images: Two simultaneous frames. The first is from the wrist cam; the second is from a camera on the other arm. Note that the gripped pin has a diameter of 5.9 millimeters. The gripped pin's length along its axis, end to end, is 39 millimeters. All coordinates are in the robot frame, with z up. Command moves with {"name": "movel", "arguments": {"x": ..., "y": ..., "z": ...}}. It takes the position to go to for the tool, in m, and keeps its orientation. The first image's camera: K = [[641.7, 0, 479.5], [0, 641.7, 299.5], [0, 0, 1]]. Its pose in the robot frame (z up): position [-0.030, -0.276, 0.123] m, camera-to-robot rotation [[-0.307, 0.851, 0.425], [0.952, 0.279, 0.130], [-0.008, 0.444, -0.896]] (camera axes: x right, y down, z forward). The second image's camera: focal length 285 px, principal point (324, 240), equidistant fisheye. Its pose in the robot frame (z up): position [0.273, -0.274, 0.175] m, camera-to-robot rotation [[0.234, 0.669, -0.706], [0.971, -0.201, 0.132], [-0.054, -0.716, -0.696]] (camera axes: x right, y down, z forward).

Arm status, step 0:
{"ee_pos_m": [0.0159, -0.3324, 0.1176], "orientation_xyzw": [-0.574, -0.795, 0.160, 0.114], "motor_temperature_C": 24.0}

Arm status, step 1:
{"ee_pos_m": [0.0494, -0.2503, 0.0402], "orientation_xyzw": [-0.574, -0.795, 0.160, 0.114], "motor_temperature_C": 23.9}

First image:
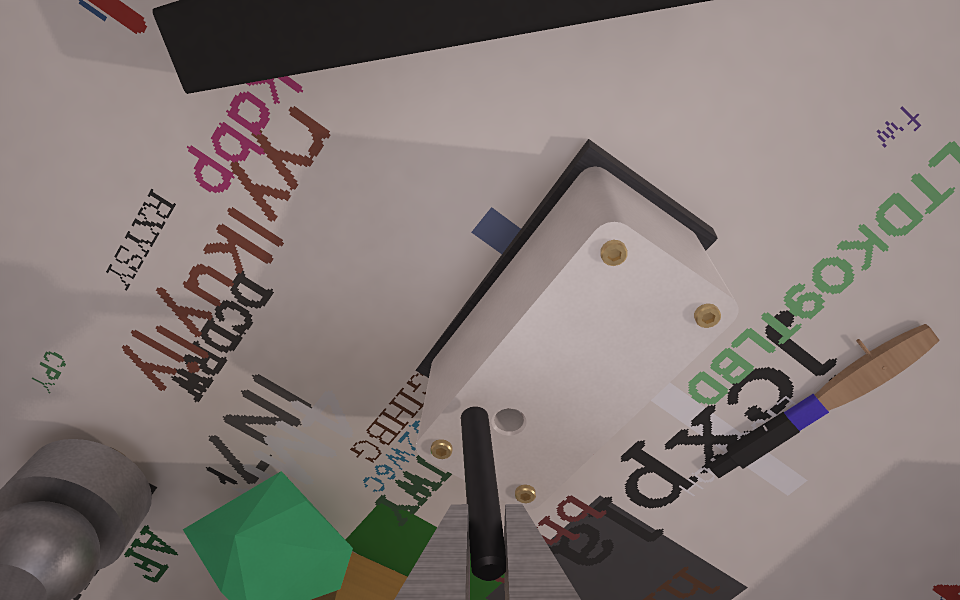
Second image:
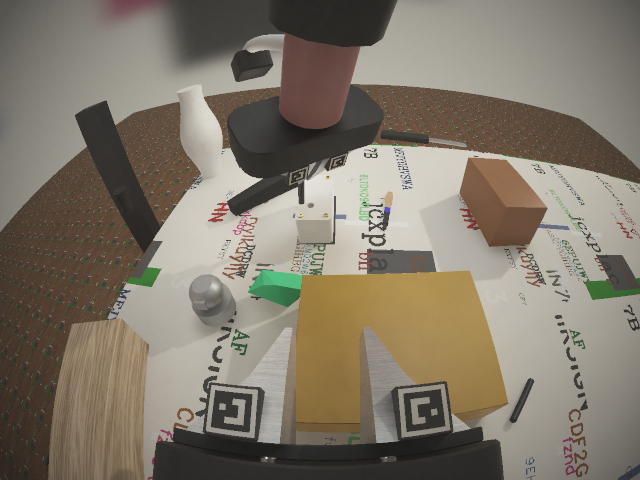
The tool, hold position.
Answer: {"name": "movel", "arguments": {"x": 0.0494, "y": -0.2503, "z": 0.0402}}
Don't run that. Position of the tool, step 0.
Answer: [0.0159, -0.3324, 0.1176]
